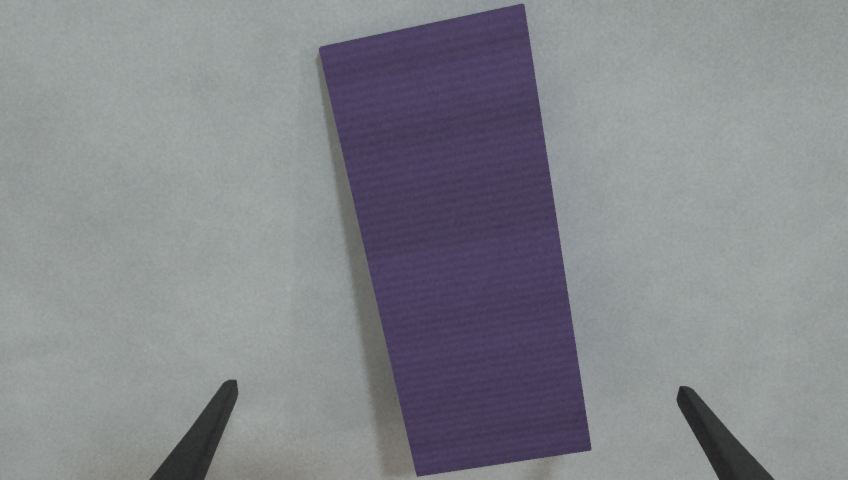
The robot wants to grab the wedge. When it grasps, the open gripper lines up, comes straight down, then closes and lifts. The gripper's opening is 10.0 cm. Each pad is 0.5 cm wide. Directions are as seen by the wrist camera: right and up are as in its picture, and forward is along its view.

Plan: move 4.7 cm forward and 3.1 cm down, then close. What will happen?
The fingers miss it, and close on air.

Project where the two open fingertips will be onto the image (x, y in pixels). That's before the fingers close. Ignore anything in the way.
(285, 453) and (616, 457)

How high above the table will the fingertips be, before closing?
0.8 cm

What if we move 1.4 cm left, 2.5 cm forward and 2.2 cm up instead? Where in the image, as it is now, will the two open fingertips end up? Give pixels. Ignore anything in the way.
(211, 281) and (586, 287)

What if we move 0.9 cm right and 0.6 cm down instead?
(277, 411) and (716, 417)

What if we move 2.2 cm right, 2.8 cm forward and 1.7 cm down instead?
(349, 425) and (717, 430)

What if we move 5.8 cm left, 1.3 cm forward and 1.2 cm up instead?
(19, 327) and (423, 333)

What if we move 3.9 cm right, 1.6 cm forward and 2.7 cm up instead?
(412, 264) and (807, 271)
